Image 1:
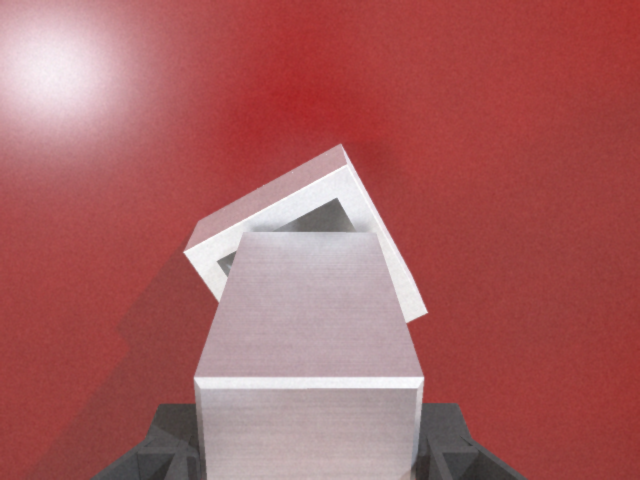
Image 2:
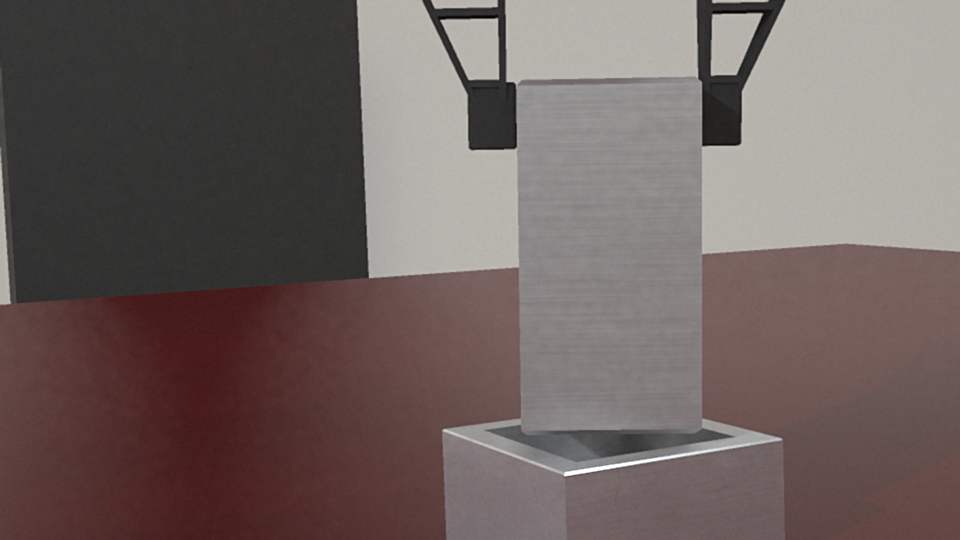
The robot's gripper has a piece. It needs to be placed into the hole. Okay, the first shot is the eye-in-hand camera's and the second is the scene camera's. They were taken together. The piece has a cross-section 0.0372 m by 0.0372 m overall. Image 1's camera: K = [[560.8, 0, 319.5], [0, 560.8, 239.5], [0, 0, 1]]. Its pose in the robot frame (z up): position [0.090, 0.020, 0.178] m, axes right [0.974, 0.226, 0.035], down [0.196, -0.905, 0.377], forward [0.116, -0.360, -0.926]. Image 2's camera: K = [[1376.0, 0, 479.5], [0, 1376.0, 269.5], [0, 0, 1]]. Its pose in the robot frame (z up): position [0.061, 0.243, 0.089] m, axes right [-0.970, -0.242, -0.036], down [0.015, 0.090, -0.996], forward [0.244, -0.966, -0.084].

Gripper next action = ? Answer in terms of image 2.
Roll the piece 29° counterclockwise, as seen from its tail end. Then slide it straight in.
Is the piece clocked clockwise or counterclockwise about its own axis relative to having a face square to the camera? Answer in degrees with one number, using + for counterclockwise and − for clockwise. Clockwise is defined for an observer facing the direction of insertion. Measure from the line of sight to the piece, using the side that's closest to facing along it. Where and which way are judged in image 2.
4
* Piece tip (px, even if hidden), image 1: [309, 290]
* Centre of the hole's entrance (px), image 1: [309, 284]
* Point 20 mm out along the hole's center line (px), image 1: [310, 317]
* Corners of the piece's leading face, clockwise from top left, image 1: [248, 234], [371, 234], [366, 342], [252, 342]
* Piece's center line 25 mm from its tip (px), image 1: [309, 333]
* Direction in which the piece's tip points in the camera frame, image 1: [-0.02, -0.35, 0.94]
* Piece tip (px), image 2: [605, 415]
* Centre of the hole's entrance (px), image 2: [606, 433]
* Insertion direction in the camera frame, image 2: [0.04, 1.00, 0.08]
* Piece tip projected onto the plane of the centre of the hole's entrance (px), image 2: [606, 433]
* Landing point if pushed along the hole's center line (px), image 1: [309, 284]
